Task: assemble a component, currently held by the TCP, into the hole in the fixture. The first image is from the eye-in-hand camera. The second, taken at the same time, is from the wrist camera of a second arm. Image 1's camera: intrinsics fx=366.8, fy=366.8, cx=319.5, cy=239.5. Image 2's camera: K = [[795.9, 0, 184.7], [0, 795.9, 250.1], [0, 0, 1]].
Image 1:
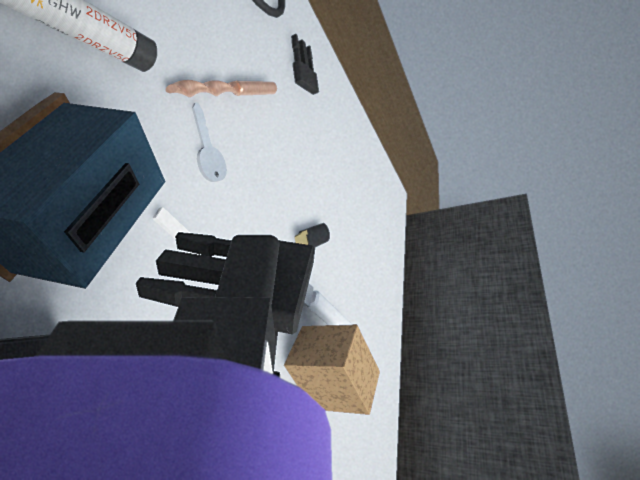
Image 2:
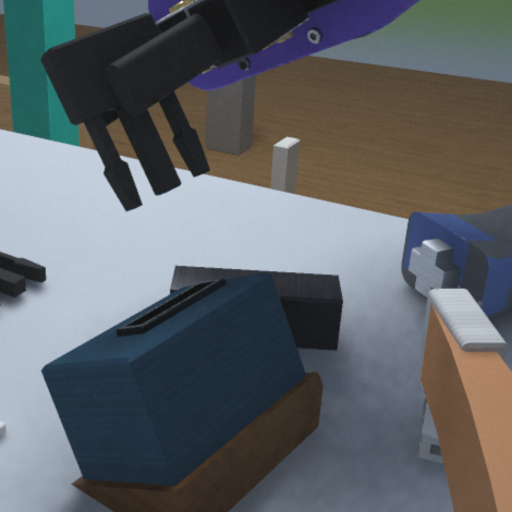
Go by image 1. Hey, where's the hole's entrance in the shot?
(108, 205)

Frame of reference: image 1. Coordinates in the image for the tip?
(160, 261)

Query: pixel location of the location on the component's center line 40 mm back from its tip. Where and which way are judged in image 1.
(281, 281)

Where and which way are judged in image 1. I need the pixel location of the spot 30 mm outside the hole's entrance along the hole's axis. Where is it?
(185, 219)

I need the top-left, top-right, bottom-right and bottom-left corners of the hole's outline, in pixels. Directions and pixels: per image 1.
(129, 169), (136, 183), (86, 246), (75, 232)

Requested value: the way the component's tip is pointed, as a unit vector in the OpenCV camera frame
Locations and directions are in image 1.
[-0.99, -0.16, 0.06]

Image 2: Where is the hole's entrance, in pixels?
(172, 302)

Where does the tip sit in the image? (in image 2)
(169, 190)

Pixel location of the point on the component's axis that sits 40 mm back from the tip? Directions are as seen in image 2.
(108, 61)

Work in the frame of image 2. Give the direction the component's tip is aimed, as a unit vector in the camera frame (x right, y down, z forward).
[0.42, 0.90, 0.13]

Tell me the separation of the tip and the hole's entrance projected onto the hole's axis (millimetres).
28 mm

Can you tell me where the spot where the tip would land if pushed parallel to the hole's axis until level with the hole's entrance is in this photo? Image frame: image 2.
(202, 282)

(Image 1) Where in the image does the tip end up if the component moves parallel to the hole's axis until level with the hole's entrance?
(83, 247)

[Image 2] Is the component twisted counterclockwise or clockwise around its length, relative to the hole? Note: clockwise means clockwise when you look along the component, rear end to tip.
clockwise

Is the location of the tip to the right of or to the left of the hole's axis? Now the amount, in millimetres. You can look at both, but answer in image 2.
right, 10 mm

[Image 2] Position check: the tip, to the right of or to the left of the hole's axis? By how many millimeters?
right, 10 mm

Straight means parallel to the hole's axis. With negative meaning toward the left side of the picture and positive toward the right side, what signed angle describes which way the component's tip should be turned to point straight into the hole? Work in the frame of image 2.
-5°

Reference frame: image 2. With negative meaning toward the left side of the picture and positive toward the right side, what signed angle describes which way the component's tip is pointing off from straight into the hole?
+5°

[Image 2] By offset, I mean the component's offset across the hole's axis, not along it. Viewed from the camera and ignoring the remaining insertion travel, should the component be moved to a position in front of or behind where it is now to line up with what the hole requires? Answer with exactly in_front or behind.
in_front

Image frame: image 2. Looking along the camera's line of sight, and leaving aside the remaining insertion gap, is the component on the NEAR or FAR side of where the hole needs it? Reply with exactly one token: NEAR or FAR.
FAR

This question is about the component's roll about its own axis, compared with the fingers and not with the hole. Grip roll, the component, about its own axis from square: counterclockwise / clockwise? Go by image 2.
clockwise

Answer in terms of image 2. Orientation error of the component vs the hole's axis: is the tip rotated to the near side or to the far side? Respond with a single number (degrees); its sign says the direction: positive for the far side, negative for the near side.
0
